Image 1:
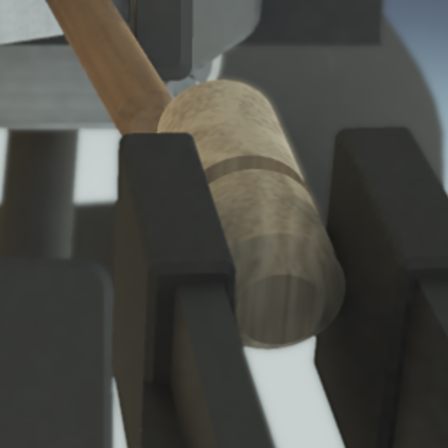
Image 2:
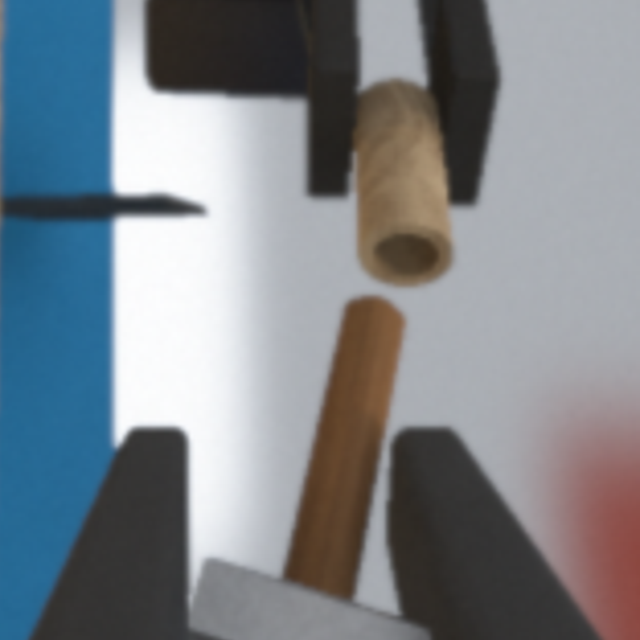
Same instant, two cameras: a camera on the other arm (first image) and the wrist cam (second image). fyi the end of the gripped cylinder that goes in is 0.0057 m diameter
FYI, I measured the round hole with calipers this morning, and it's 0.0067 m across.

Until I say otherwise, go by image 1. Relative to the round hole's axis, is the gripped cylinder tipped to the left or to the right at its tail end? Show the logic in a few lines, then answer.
Tip at (150, 123)
20 mm back along its center line: (84, 11)
If it were straight, that would be at (123, 26)
The difference has a component of 32.9 px to the left
At about 10.07 px/mm, that's 32.9 / 10.07 = 3.3 mm
Its tail end leans asin(3.3 / 20) = 9° that way, so its tip points to the right
=> Left
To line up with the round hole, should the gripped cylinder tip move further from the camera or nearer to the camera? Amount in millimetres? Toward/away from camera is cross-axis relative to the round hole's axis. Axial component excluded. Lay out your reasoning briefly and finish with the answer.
Image 1: tip at (150, 123), round hole at (216, 132)
Image 2: tip at (376, 306), round hole at (405, 256)
Let g be the gap along the axis, d the offset away from image 1's camera, and s the offset to the right in image 1
s ≈ -5.1 mm
In image 1 it looks 2.5 mm out along the axis: 0.52 g - 0.85 d - 0.03 s = 2.5
In image 2 it looks 4.5 mm out along the axis: 0.76 g - 0.59 d + 0.28 s = 4.5
Solving: g = 10.8 mm, d = 3.8 mm
=> Nearer, 3.8 mm
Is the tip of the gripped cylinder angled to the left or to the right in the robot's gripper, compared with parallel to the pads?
Right
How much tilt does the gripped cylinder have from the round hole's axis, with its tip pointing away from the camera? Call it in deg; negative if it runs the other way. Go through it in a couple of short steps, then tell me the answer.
Tip at (150, 123)
20 mm back along its center line: (84, 11)
If it were straight, that would be at (123, 26)
The difference has a component of 27.8 px nearer to the camera
At about 8.95 px/mm, that's 27.8 / 8.95 = 3.1 mm
Its tail end leans asin(3.1 / 20) = 9° that way, so its tip points further from the camera
=> 9
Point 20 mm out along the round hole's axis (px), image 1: (179, 25)
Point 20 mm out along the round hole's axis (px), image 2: (418, 433)
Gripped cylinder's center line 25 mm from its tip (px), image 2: (319, 582)
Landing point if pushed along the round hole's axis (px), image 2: (372, 219)
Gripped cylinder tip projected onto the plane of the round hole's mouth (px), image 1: (168, 186)
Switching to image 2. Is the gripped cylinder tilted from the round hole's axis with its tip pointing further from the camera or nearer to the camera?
Nearer
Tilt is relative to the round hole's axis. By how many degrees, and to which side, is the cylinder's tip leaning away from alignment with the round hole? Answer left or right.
12 degrees, right
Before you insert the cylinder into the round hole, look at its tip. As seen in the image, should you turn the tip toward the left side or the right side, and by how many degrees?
The left side, 12 degrees
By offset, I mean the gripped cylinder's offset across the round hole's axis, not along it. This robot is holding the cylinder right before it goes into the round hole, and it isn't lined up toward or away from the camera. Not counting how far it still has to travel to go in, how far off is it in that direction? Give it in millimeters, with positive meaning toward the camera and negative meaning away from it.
+5.5 mm
